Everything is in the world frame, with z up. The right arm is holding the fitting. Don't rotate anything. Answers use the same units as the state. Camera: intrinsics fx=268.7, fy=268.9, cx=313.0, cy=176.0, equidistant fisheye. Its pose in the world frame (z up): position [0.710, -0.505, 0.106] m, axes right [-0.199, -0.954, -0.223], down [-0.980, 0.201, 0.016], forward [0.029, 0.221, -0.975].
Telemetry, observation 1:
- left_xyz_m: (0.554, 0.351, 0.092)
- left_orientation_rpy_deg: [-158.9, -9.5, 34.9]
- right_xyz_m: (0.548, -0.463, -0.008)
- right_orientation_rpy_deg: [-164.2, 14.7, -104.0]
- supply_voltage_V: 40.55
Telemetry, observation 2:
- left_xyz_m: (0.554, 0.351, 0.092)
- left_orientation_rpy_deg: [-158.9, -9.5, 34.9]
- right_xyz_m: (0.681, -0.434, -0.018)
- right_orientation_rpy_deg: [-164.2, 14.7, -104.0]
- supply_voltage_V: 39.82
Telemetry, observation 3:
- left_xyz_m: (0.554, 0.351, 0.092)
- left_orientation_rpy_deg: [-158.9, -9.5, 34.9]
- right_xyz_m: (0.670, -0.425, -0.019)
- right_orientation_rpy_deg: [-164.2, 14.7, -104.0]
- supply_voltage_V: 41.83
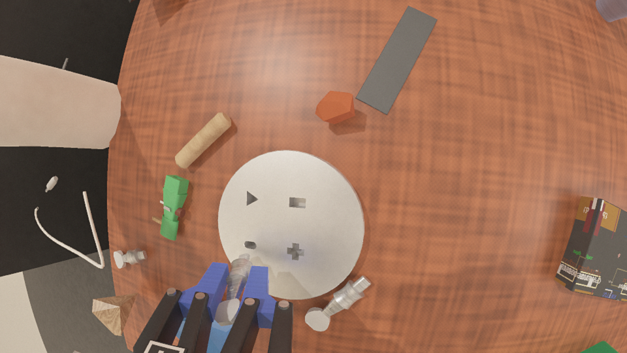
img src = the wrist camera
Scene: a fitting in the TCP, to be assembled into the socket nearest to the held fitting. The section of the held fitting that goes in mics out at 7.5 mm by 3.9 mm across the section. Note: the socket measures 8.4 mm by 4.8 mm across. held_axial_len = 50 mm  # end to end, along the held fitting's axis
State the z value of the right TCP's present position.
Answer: -0.019
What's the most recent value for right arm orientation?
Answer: [-164.2, 14.7, -104.0]
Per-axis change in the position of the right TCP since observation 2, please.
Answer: (-0.011, 0.009, -0.001)
